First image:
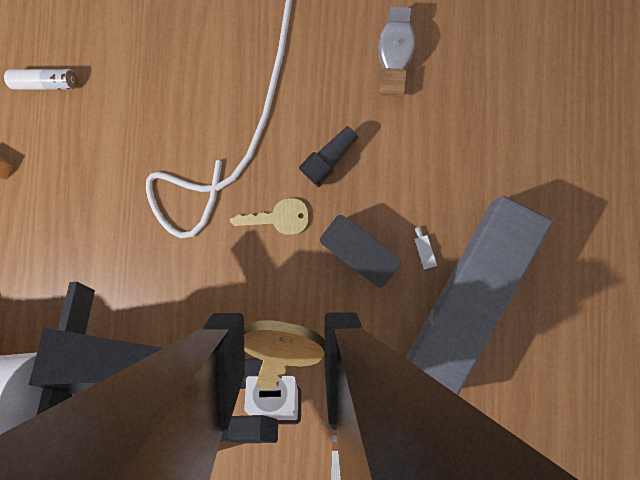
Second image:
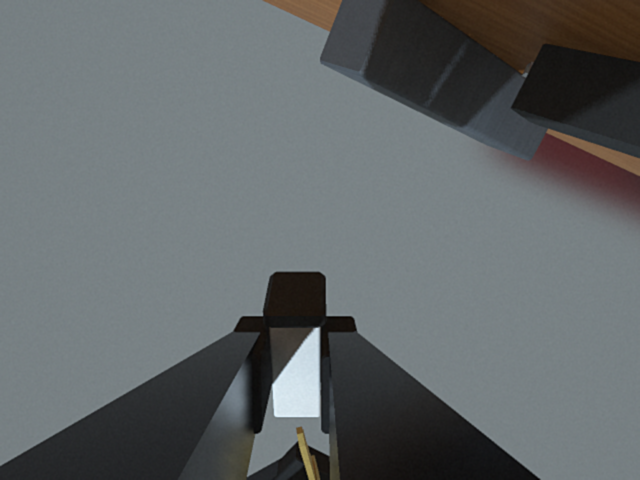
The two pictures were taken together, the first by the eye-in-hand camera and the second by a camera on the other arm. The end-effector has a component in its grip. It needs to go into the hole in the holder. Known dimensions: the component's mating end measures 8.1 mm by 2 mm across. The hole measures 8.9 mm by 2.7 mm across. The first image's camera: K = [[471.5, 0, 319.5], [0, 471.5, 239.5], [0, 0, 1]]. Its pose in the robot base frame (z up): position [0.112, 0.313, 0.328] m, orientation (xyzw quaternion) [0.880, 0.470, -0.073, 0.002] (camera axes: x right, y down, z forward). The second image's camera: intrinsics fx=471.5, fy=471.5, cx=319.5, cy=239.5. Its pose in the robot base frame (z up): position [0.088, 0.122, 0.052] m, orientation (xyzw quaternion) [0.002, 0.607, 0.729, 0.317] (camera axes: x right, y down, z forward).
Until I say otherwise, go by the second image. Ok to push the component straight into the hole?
Not yet. Tilt the component's back end 8 degrees left and 12 degrees to the near side, pivoting on its tip. Turn it 9 degrees counterclockwise, as seen from its back end. Then guide it straight in.
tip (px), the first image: (266,387)
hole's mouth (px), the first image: (270,393)
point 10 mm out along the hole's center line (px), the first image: (267,389)
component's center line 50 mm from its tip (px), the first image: (286,336)
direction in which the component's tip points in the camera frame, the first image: [-0.21, 0.55, 0.81]
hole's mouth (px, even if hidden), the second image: (298,392)
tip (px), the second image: (299,430)
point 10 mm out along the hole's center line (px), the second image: (299,416)
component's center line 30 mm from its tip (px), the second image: (312,475)
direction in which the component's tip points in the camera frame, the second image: [-0.13, -0.79, -0.59]
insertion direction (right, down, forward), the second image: [0.00, -0.91, -0.42]
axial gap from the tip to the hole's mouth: 16.2 mm
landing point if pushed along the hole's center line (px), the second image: (298,392)
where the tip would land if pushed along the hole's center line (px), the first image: (270,393)
